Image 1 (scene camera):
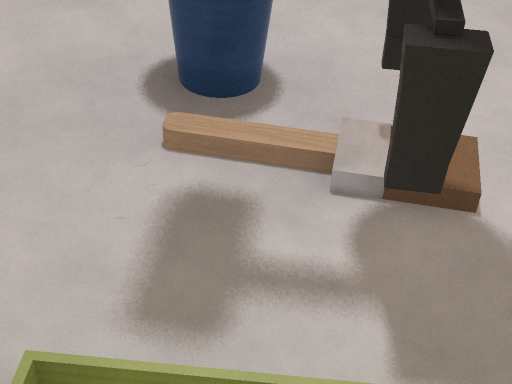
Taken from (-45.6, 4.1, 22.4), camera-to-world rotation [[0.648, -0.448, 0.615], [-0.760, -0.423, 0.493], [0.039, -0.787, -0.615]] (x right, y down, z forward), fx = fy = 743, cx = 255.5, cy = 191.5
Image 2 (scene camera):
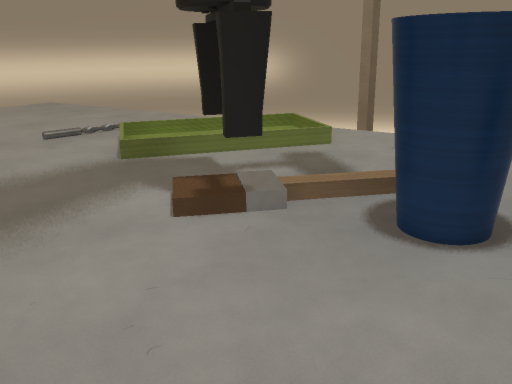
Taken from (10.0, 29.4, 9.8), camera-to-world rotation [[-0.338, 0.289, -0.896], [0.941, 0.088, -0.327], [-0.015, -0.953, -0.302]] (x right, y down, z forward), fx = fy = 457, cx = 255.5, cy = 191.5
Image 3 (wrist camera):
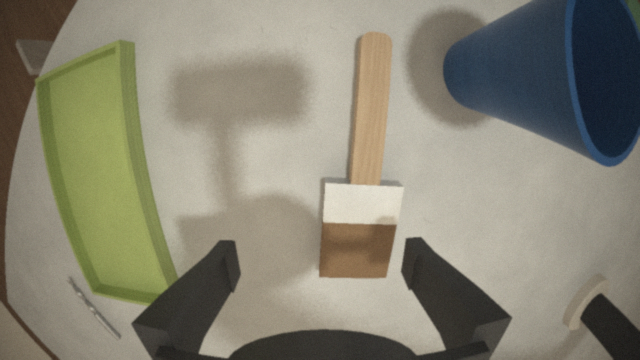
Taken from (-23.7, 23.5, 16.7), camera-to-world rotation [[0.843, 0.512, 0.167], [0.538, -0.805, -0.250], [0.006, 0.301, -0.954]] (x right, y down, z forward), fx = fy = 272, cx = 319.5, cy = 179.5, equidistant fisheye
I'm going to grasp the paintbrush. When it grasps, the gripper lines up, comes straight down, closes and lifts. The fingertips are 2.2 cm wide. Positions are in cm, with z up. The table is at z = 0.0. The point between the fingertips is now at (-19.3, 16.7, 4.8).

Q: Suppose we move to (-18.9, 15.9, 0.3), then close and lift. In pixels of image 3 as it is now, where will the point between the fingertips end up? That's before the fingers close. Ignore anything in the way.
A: (318, 231)

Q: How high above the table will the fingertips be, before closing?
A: 0.3 cm

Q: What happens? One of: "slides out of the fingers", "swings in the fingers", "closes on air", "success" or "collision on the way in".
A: collision on the way in

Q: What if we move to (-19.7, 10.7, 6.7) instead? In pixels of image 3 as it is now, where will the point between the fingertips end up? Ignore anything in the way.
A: (258, 342)

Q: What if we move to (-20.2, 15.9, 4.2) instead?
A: (298, 255)

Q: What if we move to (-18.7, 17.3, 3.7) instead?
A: (335, 244)
